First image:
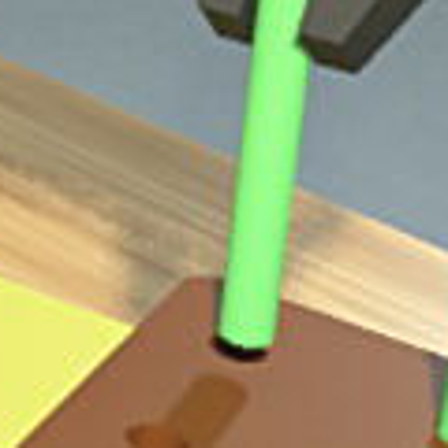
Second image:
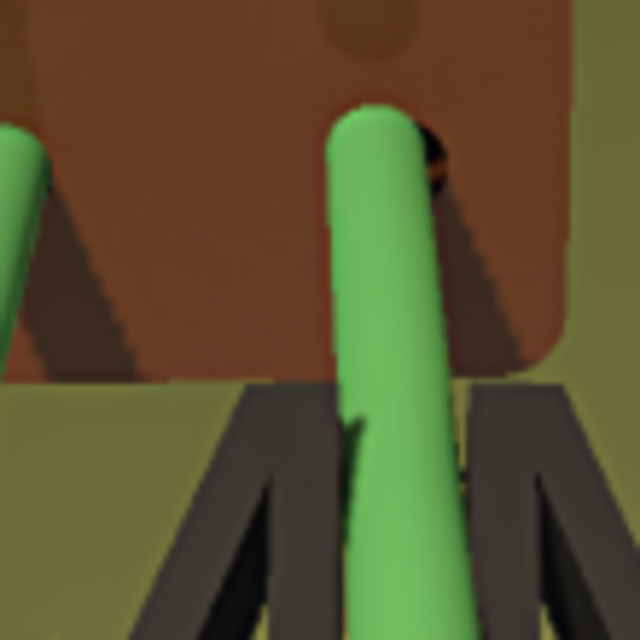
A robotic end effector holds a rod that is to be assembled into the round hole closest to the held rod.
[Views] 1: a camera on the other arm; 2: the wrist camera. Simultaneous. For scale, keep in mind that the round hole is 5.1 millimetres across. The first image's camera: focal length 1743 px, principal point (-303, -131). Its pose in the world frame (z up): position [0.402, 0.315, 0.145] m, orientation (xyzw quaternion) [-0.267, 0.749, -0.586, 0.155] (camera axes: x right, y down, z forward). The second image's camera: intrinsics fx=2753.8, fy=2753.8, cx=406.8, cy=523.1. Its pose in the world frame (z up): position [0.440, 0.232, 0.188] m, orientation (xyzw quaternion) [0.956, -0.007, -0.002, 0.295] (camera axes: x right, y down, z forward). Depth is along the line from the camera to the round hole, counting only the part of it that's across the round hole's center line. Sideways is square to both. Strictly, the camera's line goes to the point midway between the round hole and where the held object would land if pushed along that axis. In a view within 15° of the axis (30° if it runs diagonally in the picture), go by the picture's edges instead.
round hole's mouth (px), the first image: (238, 348)
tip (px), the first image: (246, 332)
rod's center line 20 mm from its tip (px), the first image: (272, 125)
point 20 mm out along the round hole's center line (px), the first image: (275, 146)
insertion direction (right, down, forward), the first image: [-0.08, 0.96, 0.27]
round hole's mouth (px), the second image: (397, 166)
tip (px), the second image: (375, 151)
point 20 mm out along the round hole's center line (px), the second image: (396, 375)
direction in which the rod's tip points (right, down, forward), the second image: [-0.04, -0.54, 0.84]
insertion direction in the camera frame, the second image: [0.00, -0.56, 0.83]
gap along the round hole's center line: 0.30 cm
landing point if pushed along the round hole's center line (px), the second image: (376, 124)
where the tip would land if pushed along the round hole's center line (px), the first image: (240, 362)
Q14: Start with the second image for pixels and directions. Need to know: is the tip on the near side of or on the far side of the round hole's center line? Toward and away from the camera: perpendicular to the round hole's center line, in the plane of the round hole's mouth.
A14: near side
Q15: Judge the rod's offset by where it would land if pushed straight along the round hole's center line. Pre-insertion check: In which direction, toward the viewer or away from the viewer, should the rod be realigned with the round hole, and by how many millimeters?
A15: Away from the viewer, 2.3 mm
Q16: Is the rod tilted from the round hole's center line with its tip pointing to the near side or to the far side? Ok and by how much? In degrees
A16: 2° to the far side
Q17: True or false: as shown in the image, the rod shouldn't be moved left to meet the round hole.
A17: True
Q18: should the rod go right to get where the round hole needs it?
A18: yes
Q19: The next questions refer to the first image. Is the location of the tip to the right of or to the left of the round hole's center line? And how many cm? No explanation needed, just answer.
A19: 0.04 cm right
